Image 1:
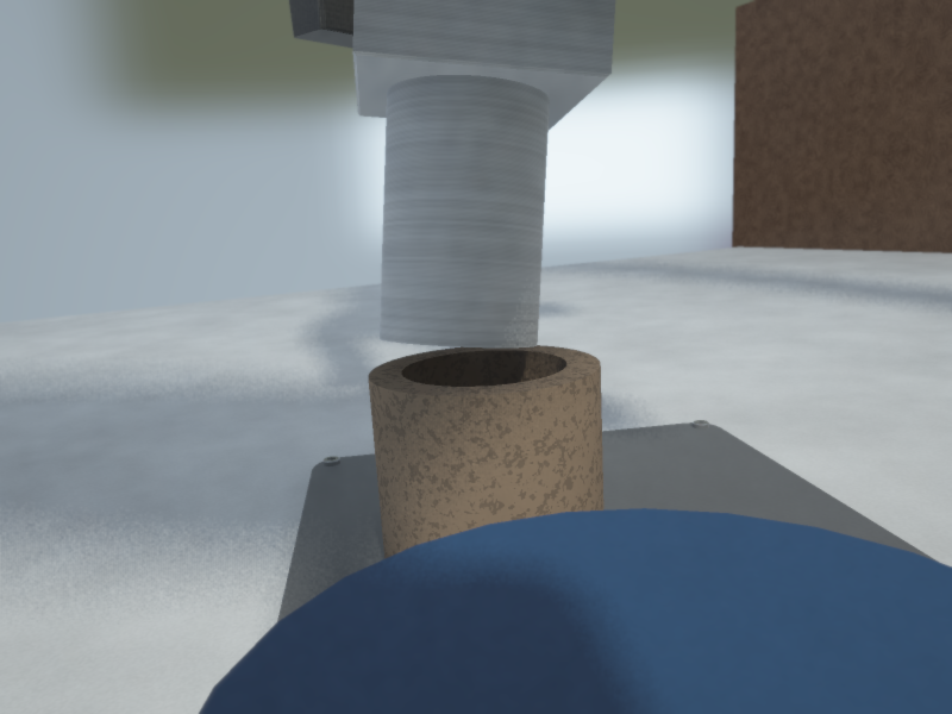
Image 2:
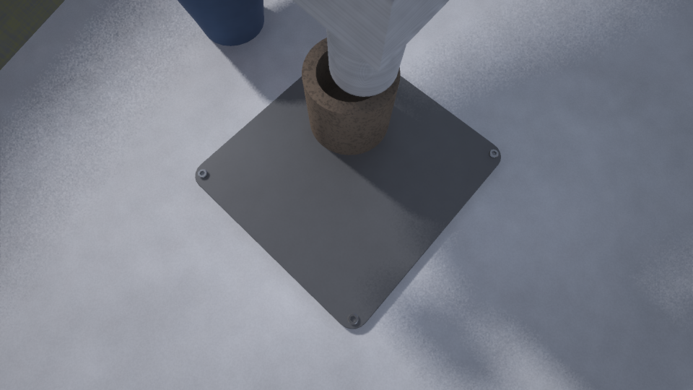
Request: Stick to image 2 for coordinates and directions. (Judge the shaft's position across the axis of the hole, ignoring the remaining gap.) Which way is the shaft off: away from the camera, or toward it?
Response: away

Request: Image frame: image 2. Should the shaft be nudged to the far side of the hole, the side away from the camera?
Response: No

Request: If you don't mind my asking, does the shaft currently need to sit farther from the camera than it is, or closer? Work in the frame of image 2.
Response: closer

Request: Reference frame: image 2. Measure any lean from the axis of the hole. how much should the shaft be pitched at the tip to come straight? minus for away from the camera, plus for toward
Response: +8.9°

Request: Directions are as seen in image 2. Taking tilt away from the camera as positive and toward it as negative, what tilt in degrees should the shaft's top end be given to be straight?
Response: +8.9°

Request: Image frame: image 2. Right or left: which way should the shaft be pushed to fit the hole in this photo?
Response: It should be pushed to the left.
